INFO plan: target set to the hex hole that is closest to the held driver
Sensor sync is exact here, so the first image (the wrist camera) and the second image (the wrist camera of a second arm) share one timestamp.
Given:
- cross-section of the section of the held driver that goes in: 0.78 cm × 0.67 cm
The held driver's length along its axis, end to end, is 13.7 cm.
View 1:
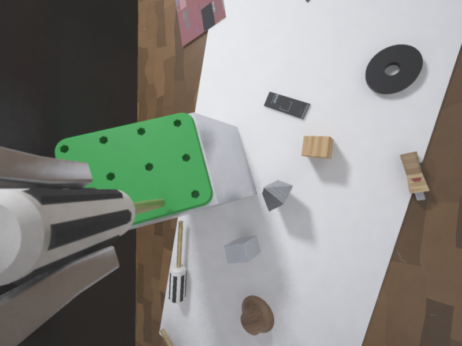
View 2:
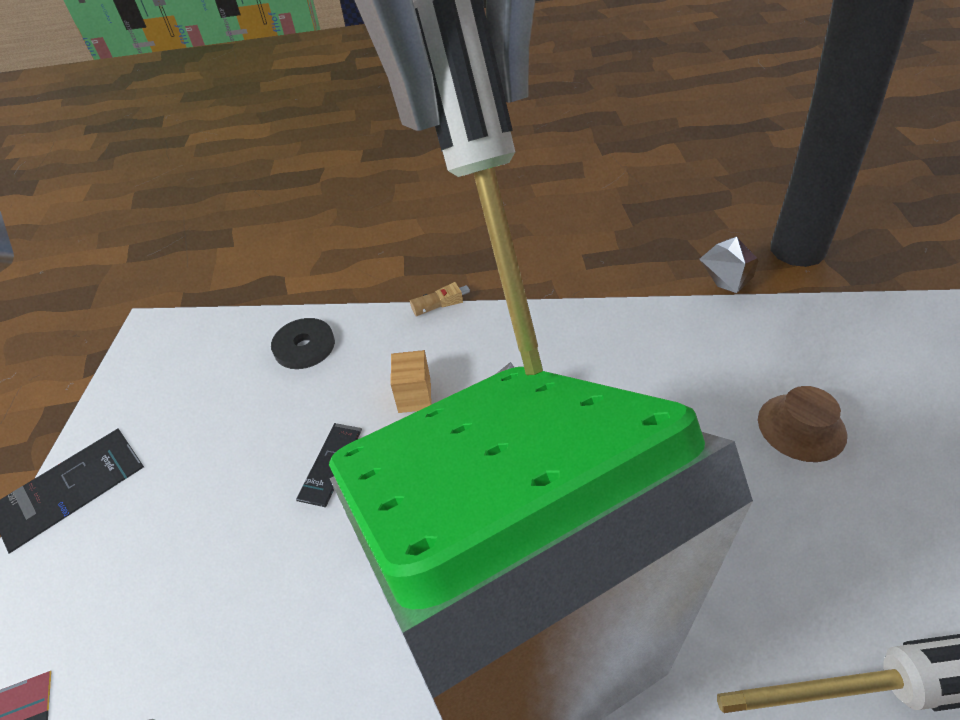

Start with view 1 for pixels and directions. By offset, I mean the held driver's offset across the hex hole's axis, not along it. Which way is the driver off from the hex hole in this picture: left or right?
right
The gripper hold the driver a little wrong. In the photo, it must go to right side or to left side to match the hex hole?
Left side
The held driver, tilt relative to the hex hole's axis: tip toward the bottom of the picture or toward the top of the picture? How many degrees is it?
6° up
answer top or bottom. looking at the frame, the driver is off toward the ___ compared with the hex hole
top
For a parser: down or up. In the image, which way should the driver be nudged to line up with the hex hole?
down
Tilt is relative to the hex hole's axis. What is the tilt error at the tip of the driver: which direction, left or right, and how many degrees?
Right, 3°
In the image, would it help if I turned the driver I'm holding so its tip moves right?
No
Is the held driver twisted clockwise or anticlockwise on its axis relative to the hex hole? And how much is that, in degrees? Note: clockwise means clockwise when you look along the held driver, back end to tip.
Can't tell exactly from this view: probably between 2° clockwise and 26° anticlockwise. A closer look or another angle would help.
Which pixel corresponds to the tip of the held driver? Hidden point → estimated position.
(161, 202)
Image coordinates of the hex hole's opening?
(157, 204)
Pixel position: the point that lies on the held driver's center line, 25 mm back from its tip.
(151, 205)
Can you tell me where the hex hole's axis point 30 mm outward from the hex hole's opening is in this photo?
(146, 203)
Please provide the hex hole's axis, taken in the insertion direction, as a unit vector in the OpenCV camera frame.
[-0.07, 0.17, 0.98]
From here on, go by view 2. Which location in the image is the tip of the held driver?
(534, 372)
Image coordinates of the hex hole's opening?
(544, 387)
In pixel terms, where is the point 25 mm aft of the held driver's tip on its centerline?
(519, 311)
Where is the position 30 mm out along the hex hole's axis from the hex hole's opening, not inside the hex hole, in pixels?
(518, 314)
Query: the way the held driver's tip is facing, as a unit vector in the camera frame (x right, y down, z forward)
[0.26, 0.93, 0.26]
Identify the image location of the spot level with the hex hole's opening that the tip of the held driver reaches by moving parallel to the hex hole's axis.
(539, 385)
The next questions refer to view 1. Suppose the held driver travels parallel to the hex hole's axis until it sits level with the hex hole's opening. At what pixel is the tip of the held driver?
(163, 203)
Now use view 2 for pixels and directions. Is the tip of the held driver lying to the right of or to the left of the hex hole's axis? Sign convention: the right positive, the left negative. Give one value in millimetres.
-1.7
